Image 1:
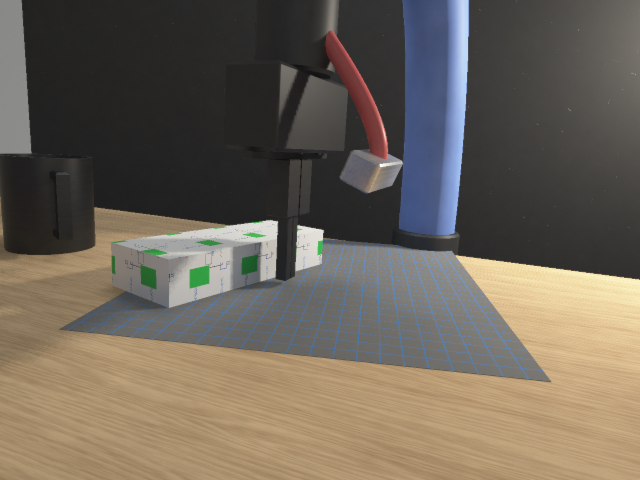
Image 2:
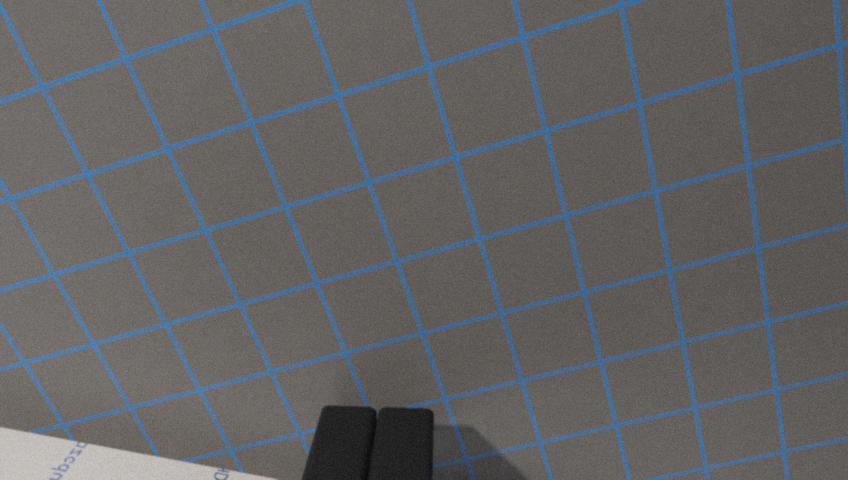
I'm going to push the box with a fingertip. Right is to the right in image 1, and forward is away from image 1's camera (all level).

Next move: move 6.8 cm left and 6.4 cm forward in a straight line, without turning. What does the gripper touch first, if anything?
The box
